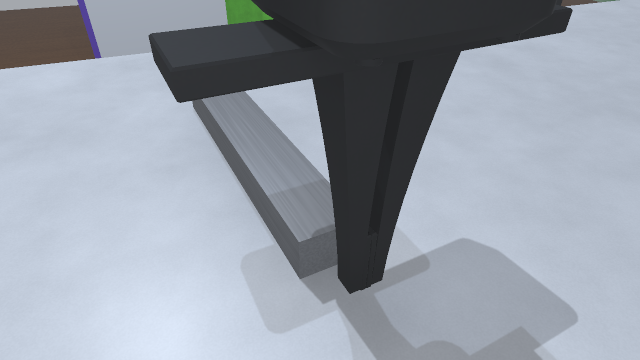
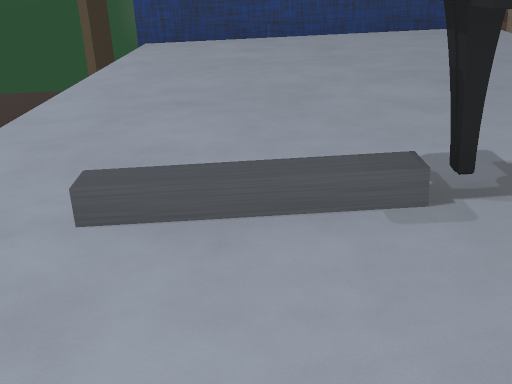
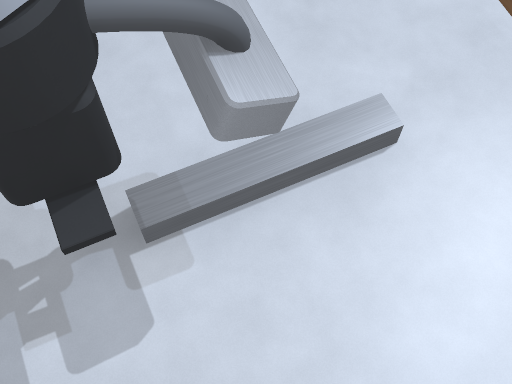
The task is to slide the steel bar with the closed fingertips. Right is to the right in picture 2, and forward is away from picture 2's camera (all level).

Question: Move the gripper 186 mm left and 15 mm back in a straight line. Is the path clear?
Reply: No
